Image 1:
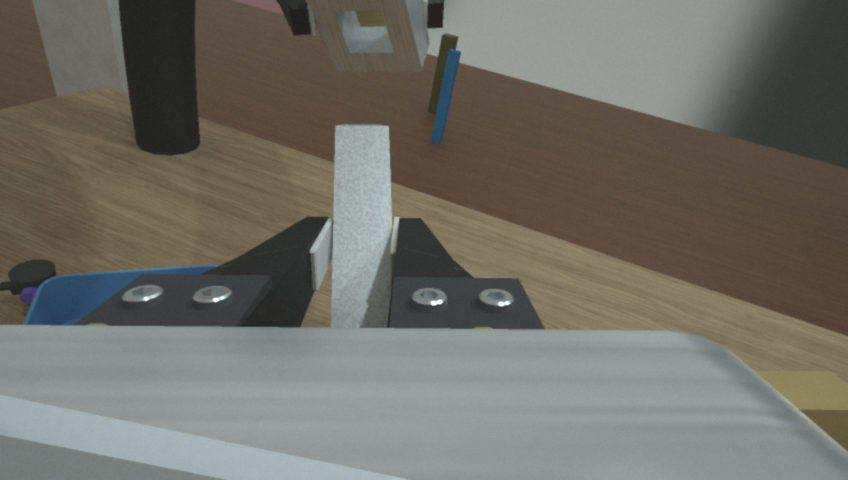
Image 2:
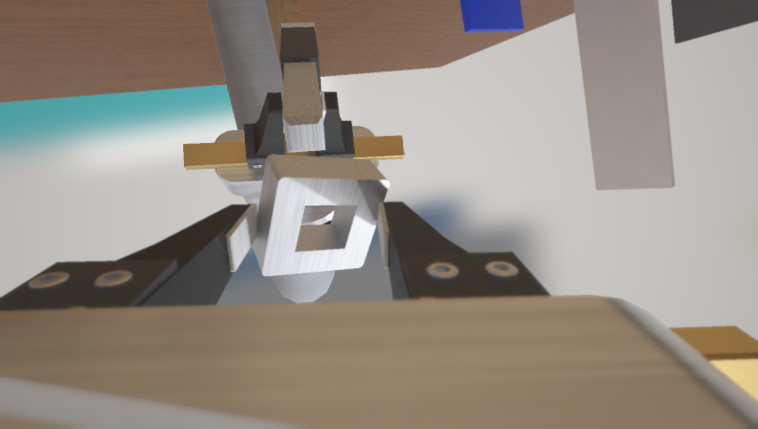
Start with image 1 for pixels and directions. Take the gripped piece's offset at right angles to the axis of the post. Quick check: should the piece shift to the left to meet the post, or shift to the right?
It should shift to the left.
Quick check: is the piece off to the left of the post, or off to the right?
It's off to the right.
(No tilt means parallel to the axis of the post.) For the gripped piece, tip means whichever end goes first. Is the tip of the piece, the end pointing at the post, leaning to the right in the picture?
No
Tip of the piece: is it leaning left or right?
Left.
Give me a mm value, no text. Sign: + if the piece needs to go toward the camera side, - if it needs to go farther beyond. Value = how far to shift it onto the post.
-2
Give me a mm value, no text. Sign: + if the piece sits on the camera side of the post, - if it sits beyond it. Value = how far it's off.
2
